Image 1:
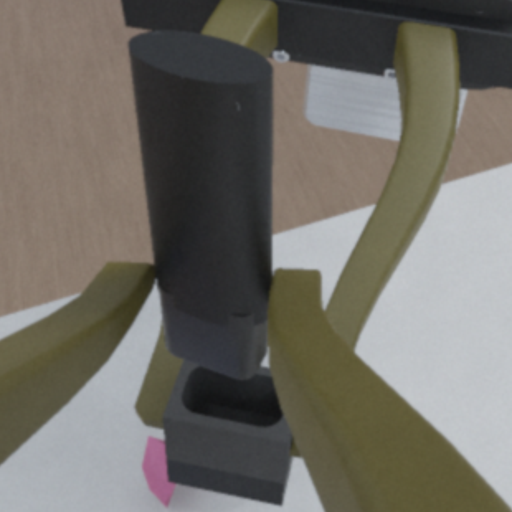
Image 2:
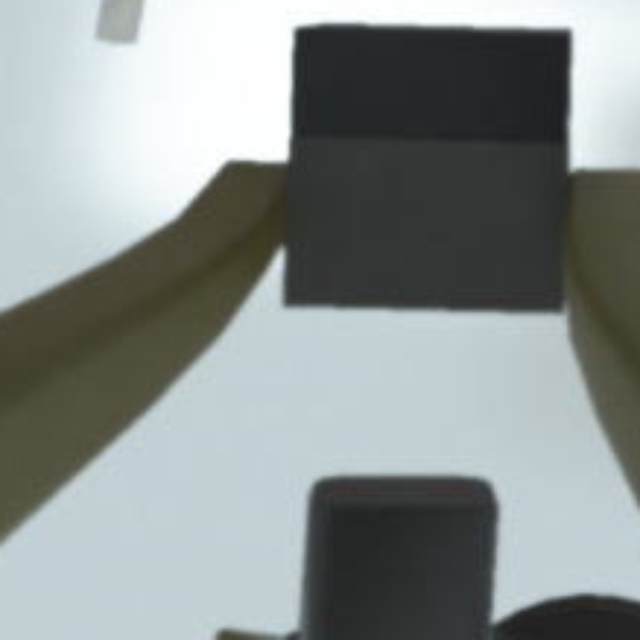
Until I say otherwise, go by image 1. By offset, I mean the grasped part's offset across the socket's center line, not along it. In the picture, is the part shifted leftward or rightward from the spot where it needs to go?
It's shifted leftward.

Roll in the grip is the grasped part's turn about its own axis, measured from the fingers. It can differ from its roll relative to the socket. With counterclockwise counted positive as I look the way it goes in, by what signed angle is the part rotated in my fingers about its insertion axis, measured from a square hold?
-21°

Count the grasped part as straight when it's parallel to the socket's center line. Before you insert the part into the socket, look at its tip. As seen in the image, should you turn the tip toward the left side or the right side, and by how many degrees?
The left side, 2 degrees

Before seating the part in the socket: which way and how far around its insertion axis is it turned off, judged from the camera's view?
clockwise 11°

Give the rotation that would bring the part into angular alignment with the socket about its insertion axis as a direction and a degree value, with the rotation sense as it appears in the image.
anticlockwise 11 deg

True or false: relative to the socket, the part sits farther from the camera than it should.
False

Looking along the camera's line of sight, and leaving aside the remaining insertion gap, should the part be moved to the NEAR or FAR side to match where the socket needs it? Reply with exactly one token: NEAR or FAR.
FAR

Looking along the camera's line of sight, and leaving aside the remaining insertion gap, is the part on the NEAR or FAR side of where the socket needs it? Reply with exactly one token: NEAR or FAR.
NEAR
